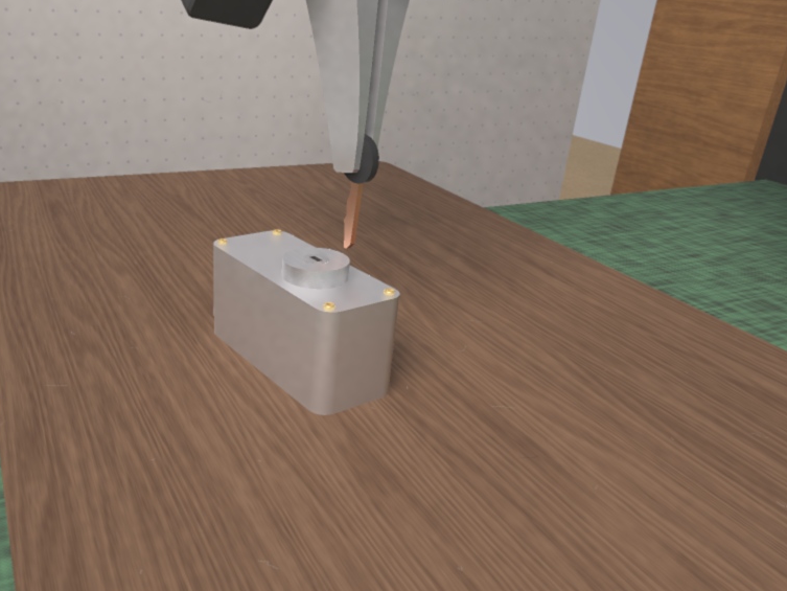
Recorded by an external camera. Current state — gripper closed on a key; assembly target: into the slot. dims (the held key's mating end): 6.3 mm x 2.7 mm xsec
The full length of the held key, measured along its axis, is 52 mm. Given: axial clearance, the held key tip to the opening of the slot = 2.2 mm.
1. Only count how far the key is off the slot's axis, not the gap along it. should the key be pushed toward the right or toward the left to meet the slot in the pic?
toward the left
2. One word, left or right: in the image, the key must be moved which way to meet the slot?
left
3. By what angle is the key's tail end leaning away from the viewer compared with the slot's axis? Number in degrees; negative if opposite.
-4
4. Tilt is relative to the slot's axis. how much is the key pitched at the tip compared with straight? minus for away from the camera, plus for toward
-4°
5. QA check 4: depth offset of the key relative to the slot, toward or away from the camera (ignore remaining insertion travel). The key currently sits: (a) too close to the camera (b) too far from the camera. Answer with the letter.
b
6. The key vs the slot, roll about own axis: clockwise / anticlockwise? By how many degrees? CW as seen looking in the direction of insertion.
Can't tell exactly from this view: somewhere between 13° clockwise and 23° anticlockwise. I'd look again from closer, or from another side.
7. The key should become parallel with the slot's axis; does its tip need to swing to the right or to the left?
right
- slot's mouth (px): (316, 258)
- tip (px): (347, 247)
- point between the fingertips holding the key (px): (353, 172)
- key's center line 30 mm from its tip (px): (355, 184)
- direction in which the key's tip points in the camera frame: [-0.09, 0.85, 0.51]
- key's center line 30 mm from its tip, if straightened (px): (352, 183)
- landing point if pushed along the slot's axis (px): (346, 251)
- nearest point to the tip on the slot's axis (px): (316, 254)
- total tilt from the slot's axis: 5°
